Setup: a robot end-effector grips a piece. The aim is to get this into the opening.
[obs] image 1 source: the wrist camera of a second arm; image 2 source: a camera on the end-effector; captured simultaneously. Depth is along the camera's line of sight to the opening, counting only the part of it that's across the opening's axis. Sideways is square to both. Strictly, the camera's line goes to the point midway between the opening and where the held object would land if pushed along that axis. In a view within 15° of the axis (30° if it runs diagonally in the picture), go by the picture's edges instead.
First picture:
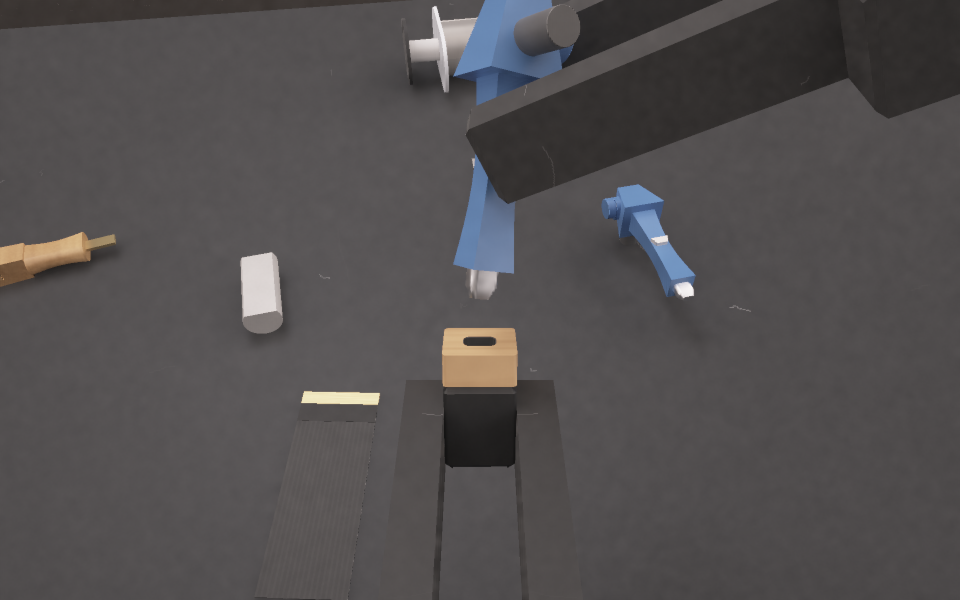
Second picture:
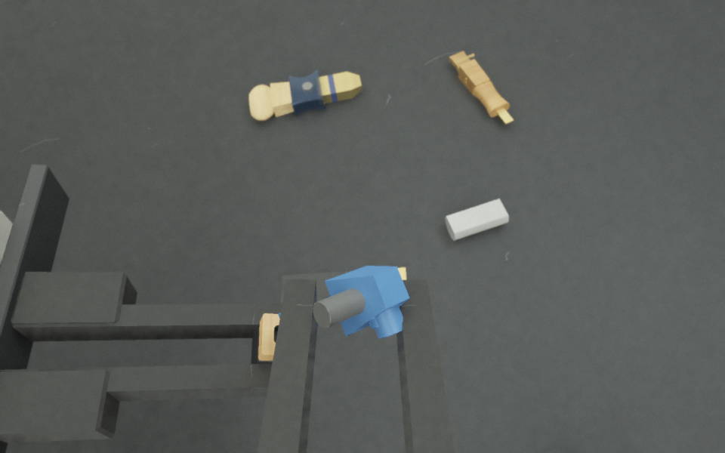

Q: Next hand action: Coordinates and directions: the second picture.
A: Tilt the piece's back end 18° left, pivoting on its tip. Twist it 27° clockwise, as seen from its back end. Then guide it straight in.
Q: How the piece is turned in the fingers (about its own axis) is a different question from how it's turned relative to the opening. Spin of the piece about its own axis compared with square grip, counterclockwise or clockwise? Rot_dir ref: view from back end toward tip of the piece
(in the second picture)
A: Counterclockwise
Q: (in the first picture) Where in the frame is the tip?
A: (479, 298)
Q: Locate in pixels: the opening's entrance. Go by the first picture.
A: (479, 341)
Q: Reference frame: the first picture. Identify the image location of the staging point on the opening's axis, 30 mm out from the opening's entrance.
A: (479, 173)
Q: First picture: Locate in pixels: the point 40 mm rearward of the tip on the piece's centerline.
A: (510, 60)
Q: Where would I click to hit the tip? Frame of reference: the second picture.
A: (285, 325)
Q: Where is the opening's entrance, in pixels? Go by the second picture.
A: (280, 334)
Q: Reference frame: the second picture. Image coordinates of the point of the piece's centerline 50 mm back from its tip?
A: (390, 287)
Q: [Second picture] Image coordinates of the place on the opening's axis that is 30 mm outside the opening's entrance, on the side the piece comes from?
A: (302, 298)
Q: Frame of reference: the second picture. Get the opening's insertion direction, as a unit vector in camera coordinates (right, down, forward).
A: [-0.32, 0.47, 0.82]
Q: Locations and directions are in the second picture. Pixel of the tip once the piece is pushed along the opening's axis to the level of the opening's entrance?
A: (280, 334)
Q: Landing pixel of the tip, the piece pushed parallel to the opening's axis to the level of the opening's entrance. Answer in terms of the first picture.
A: (479, 341)
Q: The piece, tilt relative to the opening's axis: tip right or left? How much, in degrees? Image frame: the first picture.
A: Left, 8°
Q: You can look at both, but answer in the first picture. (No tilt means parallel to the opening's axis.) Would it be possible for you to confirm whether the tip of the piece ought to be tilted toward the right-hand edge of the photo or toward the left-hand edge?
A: It ought to be tilted toward the right-hand edge.
